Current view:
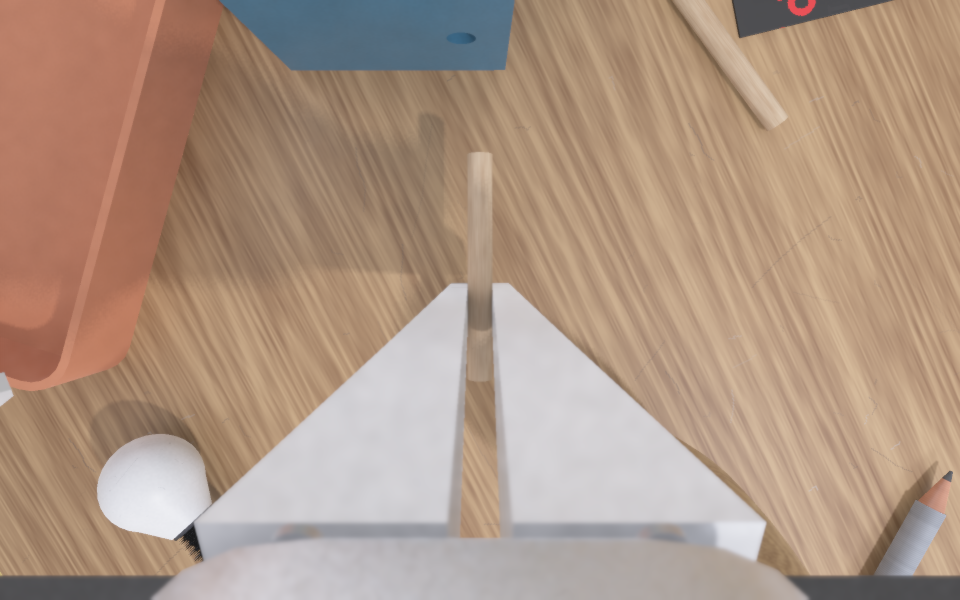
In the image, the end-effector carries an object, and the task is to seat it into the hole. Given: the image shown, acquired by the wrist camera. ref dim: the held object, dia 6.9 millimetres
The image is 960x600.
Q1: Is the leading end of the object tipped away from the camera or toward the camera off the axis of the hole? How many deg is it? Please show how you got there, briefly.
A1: Leading end at x=480, y=154
50 mm back along its center line: x=480, y=336
If it were straight, that would be at x=480, y=336
The difference has a component of 0.0 px away from the camera
At about 0.55 px/mm, that's 0.0 / 0.55 = 0.0 mm
Its rear end leans asin(0.0 / 50) = 0° that way
Answer: 0°
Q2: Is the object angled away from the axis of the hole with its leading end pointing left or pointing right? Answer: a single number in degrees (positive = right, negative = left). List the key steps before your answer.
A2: Leading end at x=480, y=154
50 mm back along its center line: x=480, y=336
If it were straight, that would be at x=480, y=336
The difference has a component of 0.2 px left
At about 3.57 px/mm, that's 0.2 / 3.57 = 0.1 mm
Its rear end leans asin(0.1 / 50) = 0° that way
Answer: 0
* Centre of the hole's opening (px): x=461, y=38
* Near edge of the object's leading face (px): x=480, y=152
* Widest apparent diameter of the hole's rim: 29 px
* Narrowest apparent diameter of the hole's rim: 12 px
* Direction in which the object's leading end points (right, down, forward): [0.00, -1.00, -0.09]
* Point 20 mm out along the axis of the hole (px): x=461, y=114
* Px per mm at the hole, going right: 3.7
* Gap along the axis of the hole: 30.6 mm
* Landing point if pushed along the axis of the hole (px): x=479, y=38
